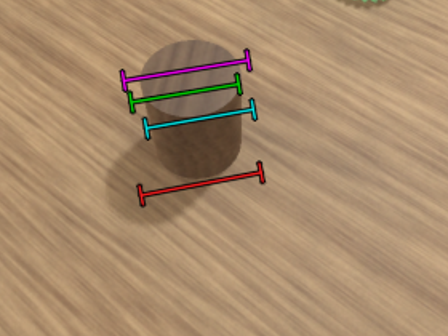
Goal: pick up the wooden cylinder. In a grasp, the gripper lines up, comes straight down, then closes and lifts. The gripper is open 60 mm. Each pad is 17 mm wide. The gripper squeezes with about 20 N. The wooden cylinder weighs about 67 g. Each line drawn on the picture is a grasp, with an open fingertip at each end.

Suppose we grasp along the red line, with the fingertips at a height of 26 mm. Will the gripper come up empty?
Yes
